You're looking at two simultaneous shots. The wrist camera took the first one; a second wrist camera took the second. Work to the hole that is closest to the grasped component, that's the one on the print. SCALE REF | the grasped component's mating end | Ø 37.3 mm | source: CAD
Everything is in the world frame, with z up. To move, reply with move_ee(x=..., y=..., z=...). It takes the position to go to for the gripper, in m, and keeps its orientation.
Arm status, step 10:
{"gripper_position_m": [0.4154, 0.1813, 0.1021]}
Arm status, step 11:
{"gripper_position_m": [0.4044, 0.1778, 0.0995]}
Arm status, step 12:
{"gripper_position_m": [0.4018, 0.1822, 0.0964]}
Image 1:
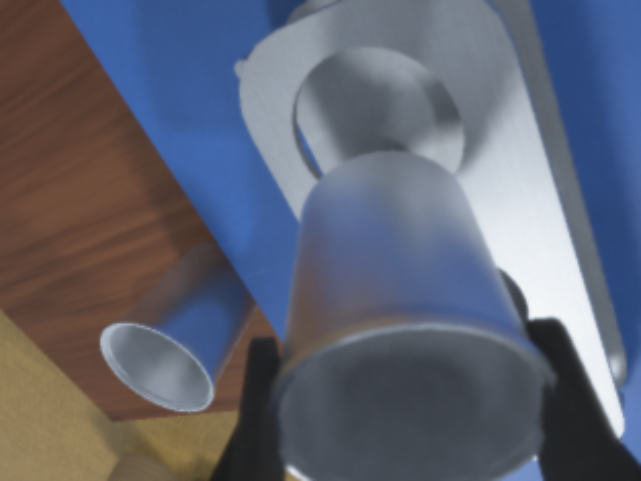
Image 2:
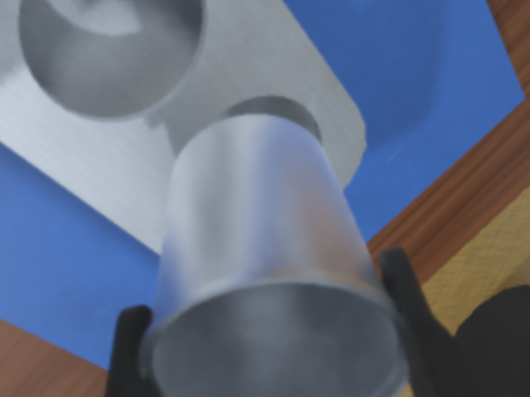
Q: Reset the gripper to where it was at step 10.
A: move_ee(x=0.4154, y=0.1813, z=0.1021)

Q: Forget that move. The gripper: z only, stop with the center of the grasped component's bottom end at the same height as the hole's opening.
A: move_ee(x=0.4018, y=0.1822, z=0.0775)

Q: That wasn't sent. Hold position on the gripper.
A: move_ee(x=0.4018, y=0.1822, z=0.0964)
